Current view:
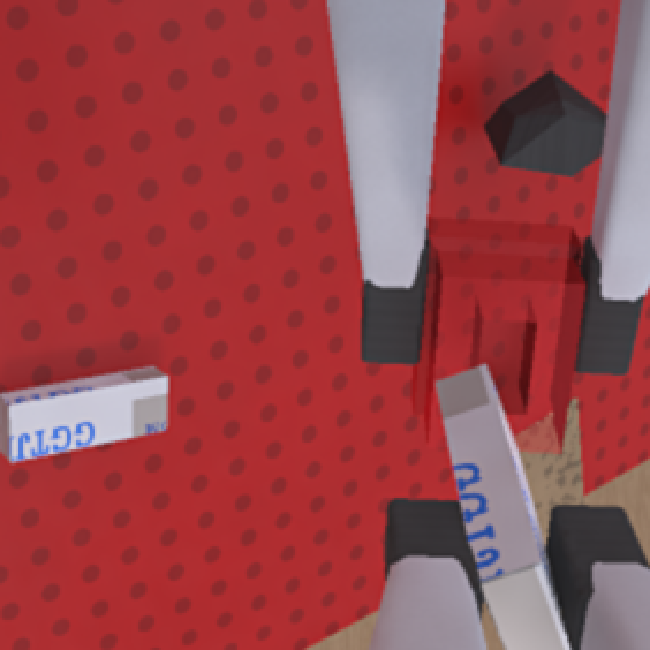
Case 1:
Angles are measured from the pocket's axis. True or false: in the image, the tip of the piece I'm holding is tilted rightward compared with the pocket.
False
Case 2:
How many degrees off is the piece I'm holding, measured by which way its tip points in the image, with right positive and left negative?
-1.7°
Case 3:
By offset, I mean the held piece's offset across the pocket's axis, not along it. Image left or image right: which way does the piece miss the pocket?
Image left
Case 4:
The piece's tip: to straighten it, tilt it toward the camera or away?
Away, by 4.7°.
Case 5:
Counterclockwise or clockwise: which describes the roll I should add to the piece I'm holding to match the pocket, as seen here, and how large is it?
Clockwise, 23.9°.
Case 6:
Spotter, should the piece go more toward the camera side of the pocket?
No
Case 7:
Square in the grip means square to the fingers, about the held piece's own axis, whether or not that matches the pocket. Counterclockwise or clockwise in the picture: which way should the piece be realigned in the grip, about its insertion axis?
clockwise
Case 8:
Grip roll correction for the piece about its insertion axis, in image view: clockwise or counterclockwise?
clockwise
